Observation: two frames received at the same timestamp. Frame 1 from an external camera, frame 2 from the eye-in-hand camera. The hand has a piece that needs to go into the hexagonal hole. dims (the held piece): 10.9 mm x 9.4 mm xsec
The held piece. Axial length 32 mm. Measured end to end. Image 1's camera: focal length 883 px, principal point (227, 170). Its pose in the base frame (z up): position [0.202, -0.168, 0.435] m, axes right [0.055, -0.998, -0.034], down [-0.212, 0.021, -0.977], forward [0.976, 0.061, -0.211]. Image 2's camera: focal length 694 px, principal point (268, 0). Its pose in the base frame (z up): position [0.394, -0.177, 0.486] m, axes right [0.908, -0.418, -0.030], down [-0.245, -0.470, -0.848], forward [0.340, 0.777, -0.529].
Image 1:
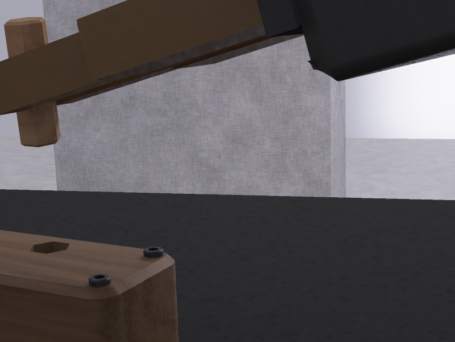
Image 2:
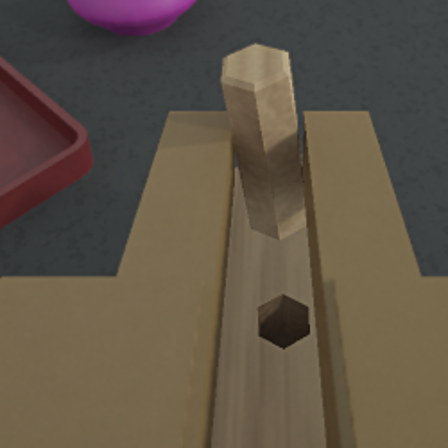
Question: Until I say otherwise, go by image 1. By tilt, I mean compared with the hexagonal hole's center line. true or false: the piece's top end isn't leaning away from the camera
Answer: true

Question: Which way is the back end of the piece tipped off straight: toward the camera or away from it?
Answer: The back end is tipped toward the camera.

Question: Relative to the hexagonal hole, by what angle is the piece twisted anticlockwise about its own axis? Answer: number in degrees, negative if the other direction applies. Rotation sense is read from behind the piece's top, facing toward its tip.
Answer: 0
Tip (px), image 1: (41, 142)
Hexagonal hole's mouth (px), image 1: (49, 247)
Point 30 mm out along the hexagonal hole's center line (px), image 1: (41, 136)
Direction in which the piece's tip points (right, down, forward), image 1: [0.07, 0.95, 0.29]
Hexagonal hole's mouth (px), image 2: (283, 320)
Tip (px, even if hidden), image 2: (279, 216)
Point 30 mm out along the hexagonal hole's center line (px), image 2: (279, 209)
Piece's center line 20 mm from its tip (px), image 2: (265, 126)
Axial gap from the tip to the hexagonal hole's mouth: 28 mm
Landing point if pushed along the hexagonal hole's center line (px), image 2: (283, 320)
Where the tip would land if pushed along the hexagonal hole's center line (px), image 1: (49, 247)
